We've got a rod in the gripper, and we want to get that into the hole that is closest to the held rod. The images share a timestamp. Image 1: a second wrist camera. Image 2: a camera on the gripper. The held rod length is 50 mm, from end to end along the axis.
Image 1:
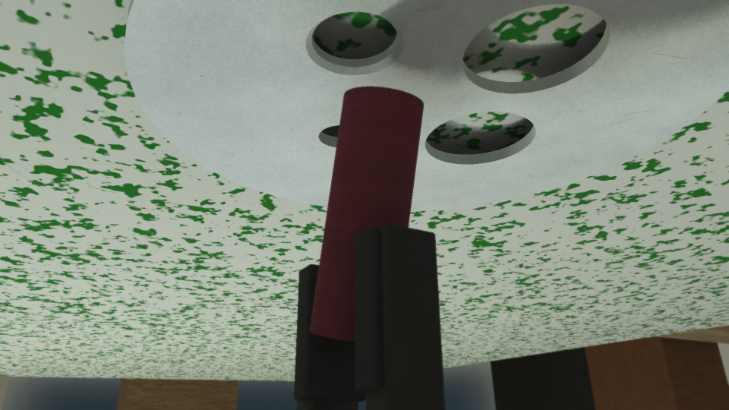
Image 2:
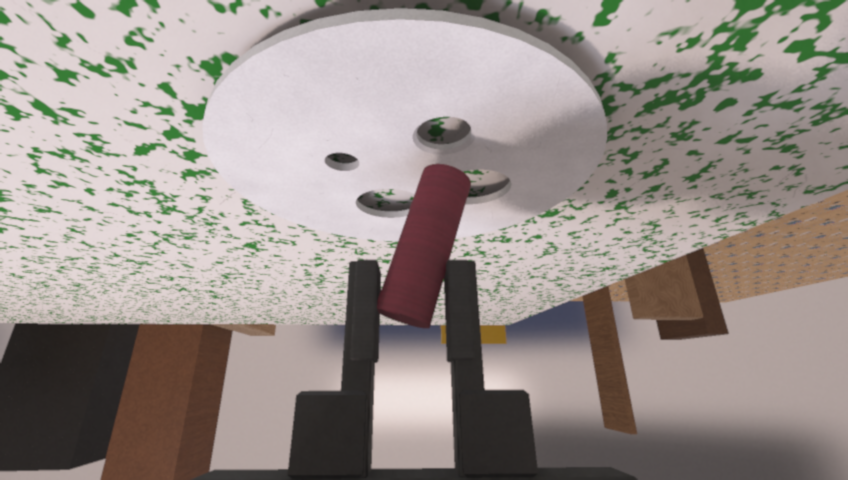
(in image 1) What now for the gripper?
Swing the rod's tail end 10° right and 15° closer to the camera, pivoting on its leading end. Move the rod 5.7 mm left and 2.4 mm closer to the camera. Then guide it straight in.
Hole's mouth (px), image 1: (355, 46)
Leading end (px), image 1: (383, 100)
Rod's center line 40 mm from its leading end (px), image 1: (358, 287)
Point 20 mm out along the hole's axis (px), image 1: (357, 125)
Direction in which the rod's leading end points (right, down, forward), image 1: [0.13, -0.98, 0.12]
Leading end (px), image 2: (446, 178)
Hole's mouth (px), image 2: (444, 137)
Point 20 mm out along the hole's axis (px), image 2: (446, 189)
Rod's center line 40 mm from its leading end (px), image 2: (411, 287)
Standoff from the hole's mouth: 12.7 mm
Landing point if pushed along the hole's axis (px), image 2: (445, 147)
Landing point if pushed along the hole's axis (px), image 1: (381, 51)

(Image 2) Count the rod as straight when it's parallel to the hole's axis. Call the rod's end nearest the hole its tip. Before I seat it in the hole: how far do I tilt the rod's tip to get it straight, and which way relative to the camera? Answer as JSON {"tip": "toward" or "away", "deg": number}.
{"tip": "toward", "deg": 3}

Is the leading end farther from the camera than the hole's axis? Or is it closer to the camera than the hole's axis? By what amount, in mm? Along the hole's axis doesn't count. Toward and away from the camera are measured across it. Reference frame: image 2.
Farther, 6.2 mm
